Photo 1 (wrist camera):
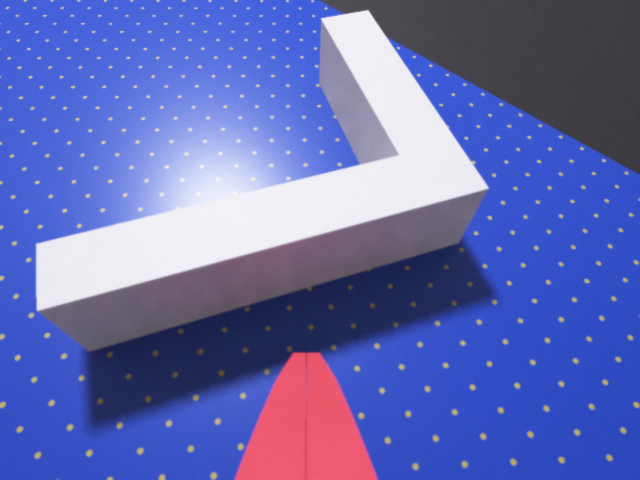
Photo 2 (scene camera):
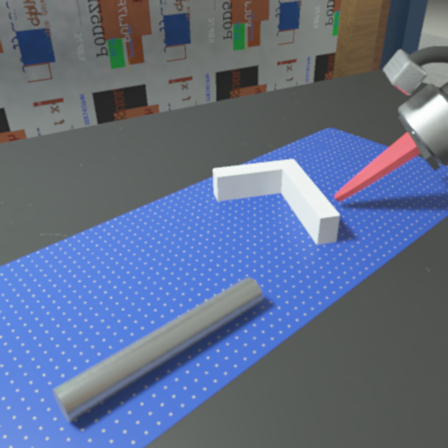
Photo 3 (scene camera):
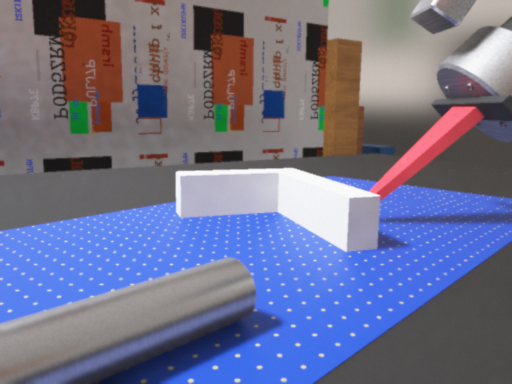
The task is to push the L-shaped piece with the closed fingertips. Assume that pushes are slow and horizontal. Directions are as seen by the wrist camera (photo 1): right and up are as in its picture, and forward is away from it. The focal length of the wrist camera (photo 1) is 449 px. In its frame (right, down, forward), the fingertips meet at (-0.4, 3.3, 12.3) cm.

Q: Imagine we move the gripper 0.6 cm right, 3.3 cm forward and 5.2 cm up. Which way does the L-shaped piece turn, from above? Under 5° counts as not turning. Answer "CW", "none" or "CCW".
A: none
